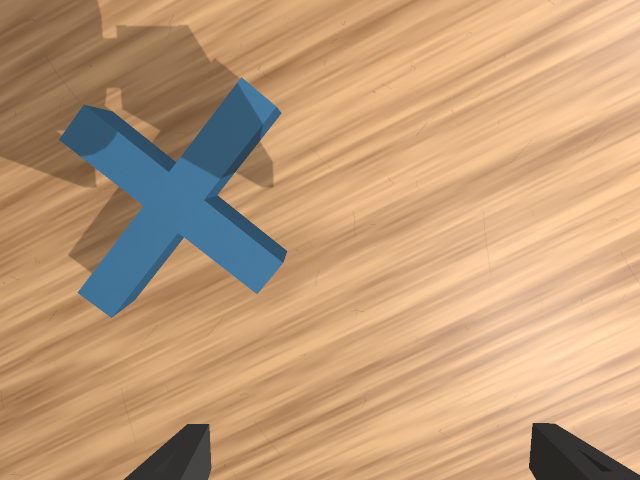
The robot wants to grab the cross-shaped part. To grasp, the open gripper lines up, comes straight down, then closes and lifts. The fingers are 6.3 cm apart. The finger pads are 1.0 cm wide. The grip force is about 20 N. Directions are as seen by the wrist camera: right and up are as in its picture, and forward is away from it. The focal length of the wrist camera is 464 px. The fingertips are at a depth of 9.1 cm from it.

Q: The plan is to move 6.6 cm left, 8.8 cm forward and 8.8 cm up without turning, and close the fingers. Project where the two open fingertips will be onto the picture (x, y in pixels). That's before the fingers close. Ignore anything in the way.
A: (94, 117) and (257, 117)

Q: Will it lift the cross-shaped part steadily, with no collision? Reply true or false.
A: false
